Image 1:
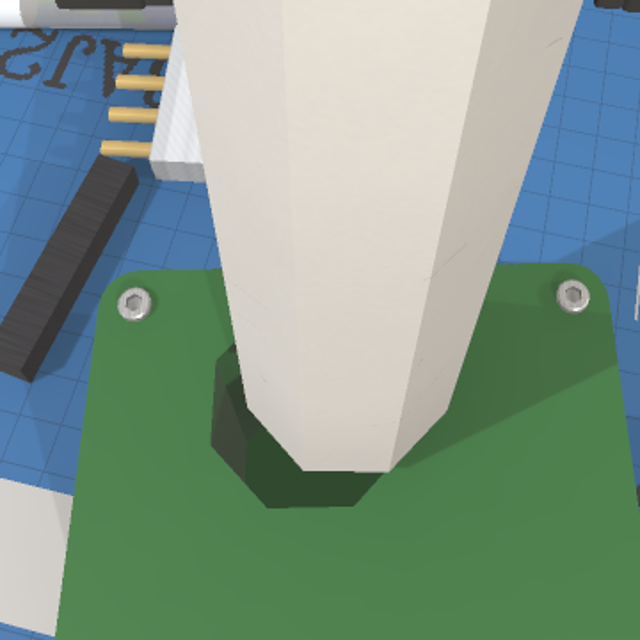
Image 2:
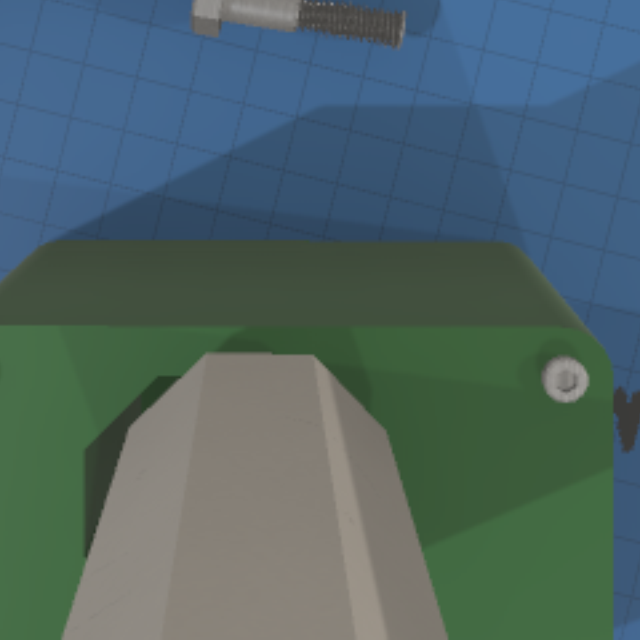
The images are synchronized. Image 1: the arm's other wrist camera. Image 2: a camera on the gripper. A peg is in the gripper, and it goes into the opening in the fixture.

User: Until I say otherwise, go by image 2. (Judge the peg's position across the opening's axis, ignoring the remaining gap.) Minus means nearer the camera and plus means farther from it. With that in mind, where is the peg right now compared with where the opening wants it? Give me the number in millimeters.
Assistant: -4.2 mm
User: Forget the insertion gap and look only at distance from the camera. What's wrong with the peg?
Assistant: Too close to the camera.
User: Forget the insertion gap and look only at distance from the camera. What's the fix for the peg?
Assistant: Move it away from the camera.
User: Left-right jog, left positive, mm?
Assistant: 4.6 mm
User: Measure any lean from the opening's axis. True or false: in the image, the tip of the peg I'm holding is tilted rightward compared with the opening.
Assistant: False
